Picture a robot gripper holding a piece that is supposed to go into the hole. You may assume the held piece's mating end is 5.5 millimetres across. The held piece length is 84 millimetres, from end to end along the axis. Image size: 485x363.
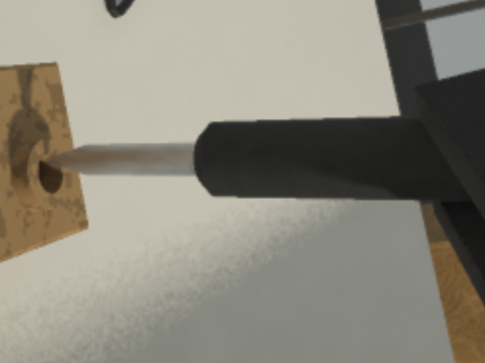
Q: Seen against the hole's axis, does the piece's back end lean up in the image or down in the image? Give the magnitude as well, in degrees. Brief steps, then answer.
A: Tip at [47, 160]
50 mm back along its center line: [332, 158]
If it were straight, that would be at [317, 114]
The difference has a component of 46.7 px down in the image
At about 6.86 px/mm, that's 46.7 / 6.86 = 6.8 mm
Its back end leans asin(6.8 / 50) = 8° that way, so its tip points up in the image
So: 8° down
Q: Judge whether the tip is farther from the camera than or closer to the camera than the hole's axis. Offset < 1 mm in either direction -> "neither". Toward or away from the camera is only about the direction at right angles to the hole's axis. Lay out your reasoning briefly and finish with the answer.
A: Tip at [47, 160], hole at [50, 173]
Gap along the axis ≈ 0.2 mm
Pushed straight in, it lands at [46, 160]
Its miss has a component of 1.6 px closer to the camera
Scale that way ≈ 3.44 px/mm
Offset = 1.6 / 3.44 = 0.5 mm
So: neither
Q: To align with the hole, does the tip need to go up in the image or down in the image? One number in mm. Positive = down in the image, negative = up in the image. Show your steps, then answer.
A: Tip at [47, 160], hole at [50, 173]
Gap along the axis ≈ 0.2 mm
Pushed straight in, it lands at [46, 160]
Its miss has a component of 13.9 px up in the image
Scale that way ≈ 5.65 px/mm
Offset = 13.9 / 5.65 = 2.5 mm
So: +2.5
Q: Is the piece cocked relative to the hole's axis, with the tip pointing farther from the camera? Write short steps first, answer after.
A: If it were straight, the piece would be seen about 52° from end-on
It's seen about 58° from end-on
Its back end leans 58 - 52 = 6° farther from the camera, so its tip points closer to the camera
So: no
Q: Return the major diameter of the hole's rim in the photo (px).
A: 40
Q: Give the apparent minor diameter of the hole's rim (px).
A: 24
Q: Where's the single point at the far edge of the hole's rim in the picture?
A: [62, 171]
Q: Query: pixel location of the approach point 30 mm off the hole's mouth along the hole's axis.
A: [199, 150]
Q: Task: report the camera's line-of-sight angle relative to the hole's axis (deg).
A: 52
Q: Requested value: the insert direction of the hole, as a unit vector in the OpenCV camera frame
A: [-0.82, 0.20, 0.54]
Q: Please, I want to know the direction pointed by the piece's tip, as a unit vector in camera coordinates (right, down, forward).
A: [-0.88, 0.07, 0.47]
